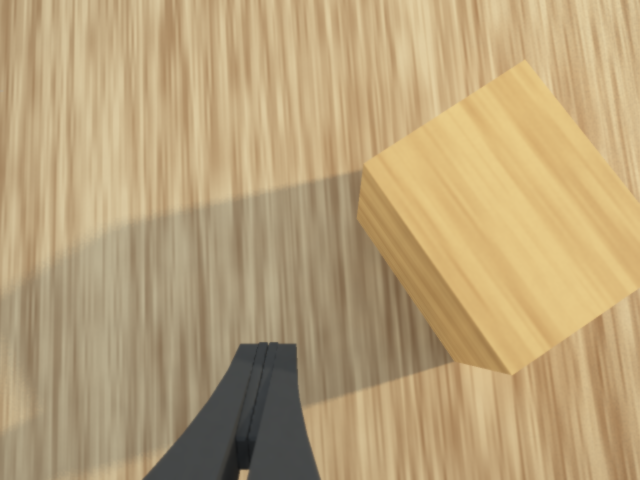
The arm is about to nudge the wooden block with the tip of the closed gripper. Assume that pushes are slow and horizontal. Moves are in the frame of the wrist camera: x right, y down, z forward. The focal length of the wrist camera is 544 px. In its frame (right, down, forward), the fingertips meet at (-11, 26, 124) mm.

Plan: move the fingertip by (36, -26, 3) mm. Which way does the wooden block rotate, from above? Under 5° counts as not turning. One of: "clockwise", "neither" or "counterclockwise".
clockwise
